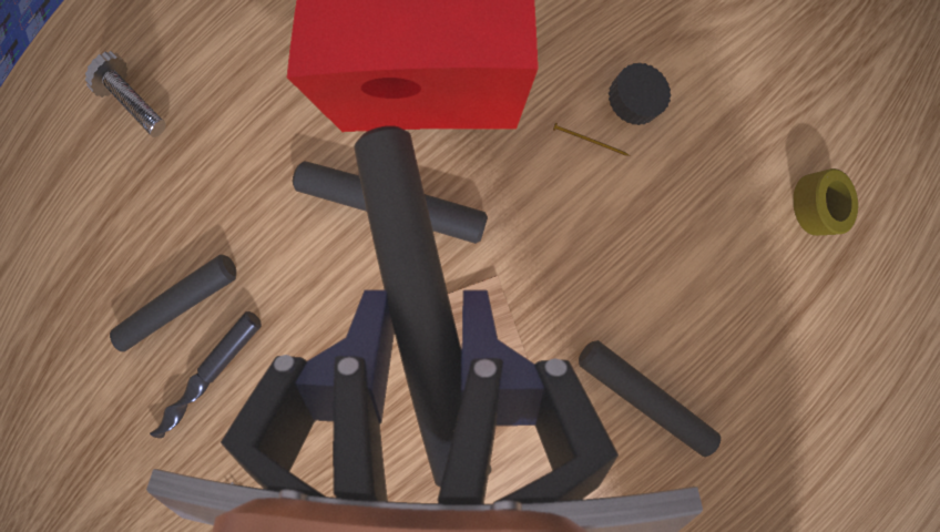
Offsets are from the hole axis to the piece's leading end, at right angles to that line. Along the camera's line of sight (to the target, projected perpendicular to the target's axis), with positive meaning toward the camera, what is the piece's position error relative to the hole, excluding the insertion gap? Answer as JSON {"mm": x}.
{"mm": -4}
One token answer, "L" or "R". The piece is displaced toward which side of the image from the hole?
L
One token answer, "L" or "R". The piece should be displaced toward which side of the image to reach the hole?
R
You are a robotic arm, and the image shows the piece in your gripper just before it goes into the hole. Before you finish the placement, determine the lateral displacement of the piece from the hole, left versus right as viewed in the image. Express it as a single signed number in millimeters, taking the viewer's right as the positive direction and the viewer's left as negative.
-2 mm
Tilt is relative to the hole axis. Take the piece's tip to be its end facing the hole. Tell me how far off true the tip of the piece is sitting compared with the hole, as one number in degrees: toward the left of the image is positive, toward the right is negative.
13°
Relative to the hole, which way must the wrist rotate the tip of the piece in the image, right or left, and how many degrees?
Right, 13 degrees
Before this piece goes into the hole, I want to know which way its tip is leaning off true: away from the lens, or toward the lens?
Away from the lens
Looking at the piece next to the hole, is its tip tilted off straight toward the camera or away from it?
Its tip is tilted off away from the camera.
